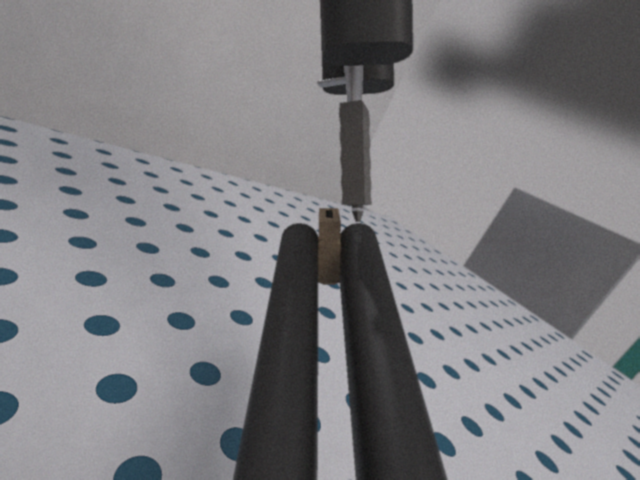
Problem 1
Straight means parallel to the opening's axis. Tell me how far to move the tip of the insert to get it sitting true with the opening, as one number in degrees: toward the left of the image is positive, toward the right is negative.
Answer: 3°
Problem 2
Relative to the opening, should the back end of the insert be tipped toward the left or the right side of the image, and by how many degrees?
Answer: Toward the right side, 3 degrees
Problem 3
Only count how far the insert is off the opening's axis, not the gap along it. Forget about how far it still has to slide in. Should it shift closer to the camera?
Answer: No
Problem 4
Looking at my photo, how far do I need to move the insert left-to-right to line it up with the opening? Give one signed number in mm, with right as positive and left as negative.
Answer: -9.2 mm
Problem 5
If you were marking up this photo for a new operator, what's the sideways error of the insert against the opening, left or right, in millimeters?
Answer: Right, 9.2 mm
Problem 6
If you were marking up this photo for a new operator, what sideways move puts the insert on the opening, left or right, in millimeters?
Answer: Left, 9.2 mm
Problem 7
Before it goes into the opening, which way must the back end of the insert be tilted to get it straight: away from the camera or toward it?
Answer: The back end must be tilted 19° toward the camera.
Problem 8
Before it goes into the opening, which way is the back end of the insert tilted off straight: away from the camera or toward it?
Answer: The back end is tilted 19° away from the camera.
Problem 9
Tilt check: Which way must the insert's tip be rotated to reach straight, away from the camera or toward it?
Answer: The tip must be rotated 19° away from the camera.
